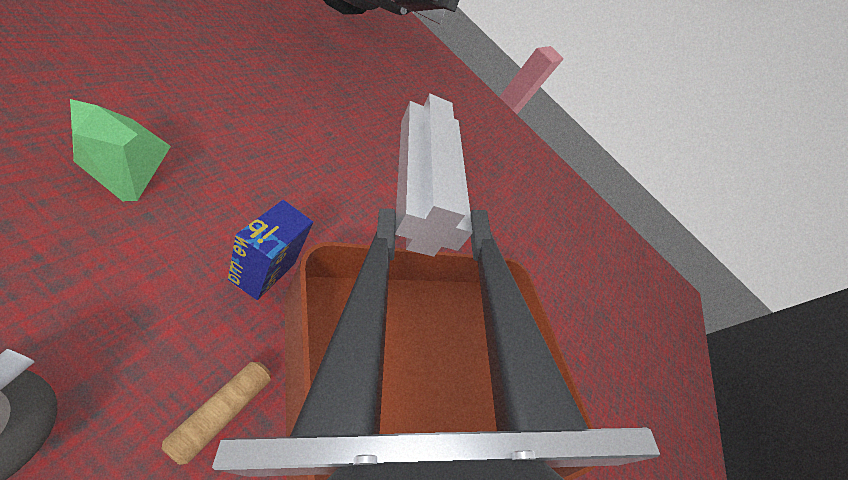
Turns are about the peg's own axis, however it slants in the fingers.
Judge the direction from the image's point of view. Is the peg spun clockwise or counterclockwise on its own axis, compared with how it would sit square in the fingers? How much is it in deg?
22° clockwise
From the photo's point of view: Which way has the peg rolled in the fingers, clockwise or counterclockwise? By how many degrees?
22° clockwise
